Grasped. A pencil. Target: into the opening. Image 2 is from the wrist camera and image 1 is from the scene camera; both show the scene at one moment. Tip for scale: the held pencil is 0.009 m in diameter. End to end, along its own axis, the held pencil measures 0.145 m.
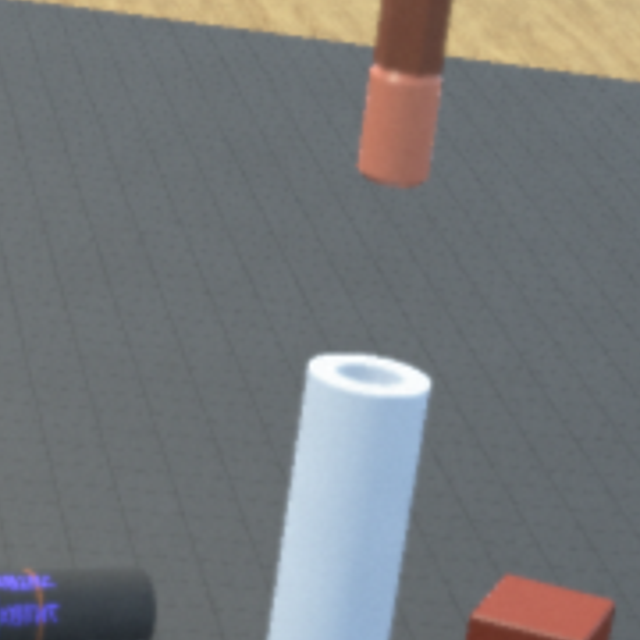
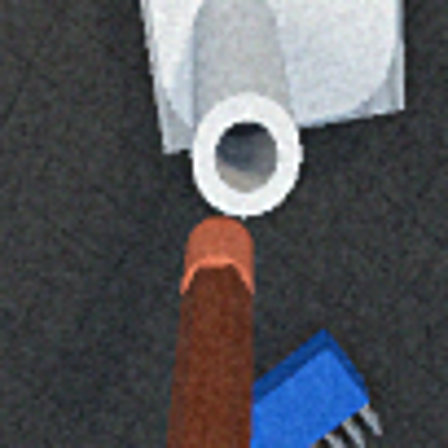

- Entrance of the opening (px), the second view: (246, 157)
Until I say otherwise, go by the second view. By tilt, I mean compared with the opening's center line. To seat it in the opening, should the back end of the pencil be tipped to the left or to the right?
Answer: right
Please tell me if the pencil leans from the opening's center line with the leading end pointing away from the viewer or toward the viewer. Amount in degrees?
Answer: Toward, 1°
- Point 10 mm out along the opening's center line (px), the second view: (248, 181)
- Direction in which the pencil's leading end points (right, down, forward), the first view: [-0.17, 0.90, 0.40]
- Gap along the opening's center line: 27.7 mm
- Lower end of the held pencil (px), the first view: (392, 179)
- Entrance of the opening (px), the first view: (369, 374)
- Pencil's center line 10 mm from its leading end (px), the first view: (402, 102)
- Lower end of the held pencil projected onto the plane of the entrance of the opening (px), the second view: (216, 177)
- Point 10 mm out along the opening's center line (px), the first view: (380, 302)
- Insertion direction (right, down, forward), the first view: [-0.19, 0.91, 0.36]
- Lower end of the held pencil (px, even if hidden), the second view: (219, 250)
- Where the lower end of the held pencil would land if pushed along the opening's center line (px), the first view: (360, 384)
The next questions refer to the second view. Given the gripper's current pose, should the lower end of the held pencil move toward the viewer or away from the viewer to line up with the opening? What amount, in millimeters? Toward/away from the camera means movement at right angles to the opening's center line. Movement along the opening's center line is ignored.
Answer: Toward, 2.2 mm
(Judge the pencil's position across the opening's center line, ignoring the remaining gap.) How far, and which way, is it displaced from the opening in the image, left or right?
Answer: 4.5 mm left
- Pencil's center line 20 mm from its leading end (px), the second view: (216, 316)
